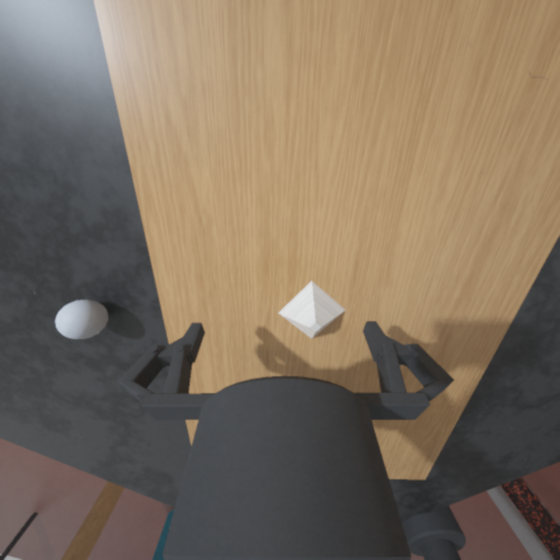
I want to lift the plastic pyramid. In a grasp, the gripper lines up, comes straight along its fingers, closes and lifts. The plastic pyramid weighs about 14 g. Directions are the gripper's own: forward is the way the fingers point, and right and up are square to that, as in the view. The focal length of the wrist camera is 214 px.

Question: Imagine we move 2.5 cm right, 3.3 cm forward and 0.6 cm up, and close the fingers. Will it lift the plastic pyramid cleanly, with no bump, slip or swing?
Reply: No.
